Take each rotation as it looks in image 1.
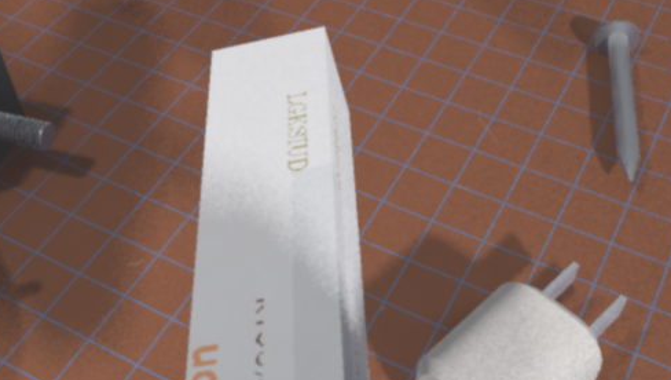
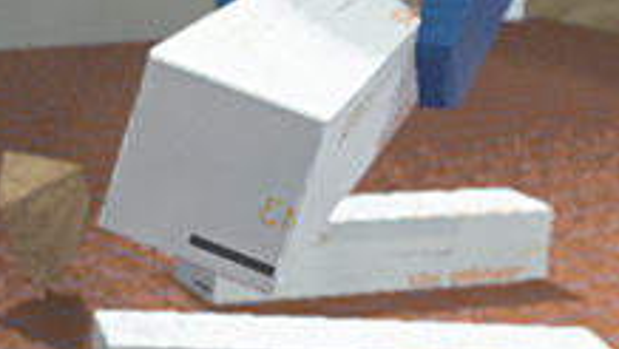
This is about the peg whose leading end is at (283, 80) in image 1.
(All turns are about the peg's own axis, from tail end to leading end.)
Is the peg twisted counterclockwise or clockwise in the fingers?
Counterclockwise
